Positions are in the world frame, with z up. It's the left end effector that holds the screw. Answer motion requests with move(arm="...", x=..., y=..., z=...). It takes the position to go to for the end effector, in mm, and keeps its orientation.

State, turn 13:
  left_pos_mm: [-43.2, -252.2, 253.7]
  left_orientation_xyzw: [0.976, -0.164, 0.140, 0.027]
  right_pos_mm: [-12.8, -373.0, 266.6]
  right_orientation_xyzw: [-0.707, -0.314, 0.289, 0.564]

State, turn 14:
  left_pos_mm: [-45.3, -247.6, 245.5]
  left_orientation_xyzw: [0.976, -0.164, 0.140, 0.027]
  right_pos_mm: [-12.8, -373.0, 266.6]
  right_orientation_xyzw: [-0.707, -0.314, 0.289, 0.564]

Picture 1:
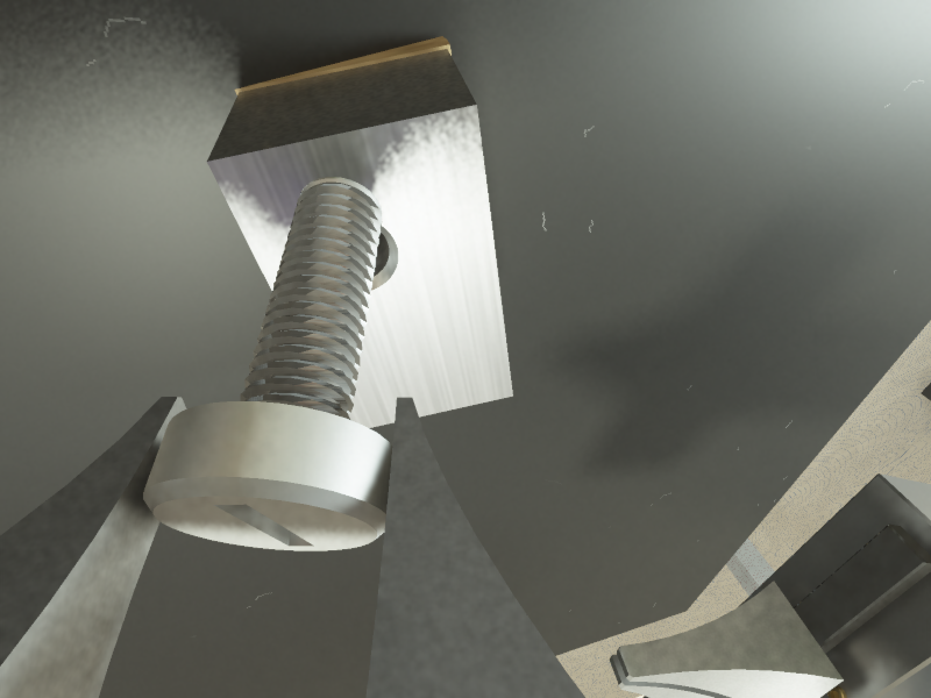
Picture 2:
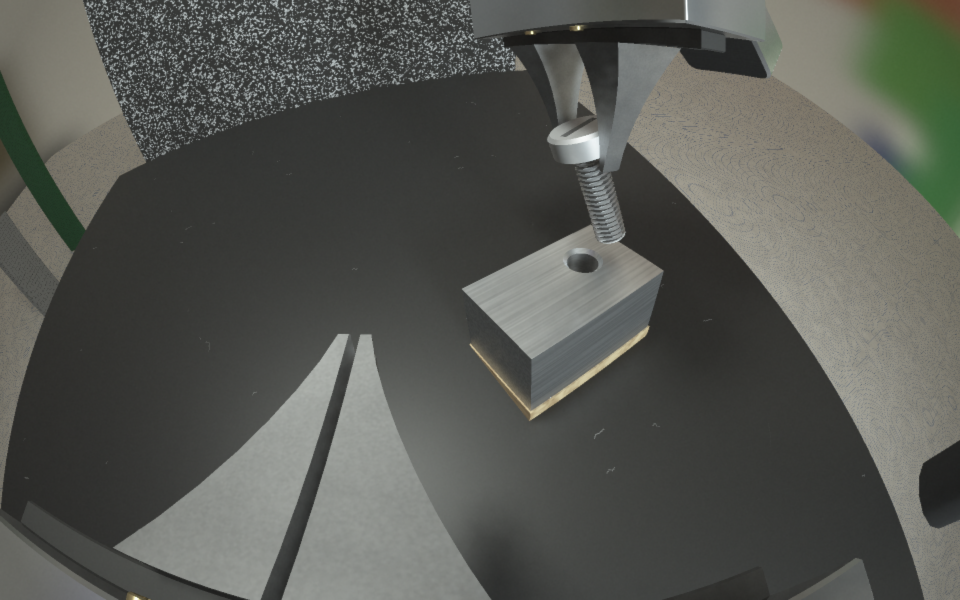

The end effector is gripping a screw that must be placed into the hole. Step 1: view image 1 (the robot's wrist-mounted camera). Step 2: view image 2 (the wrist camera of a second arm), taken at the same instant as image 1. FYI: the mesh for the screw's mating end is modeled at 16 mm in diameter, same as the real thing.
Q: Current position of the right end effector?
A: [-12.8, -373.0, 266.6]
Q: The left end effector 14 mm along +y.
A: move(arm="left", x=-45.3, y=-233.6, z=245.5)
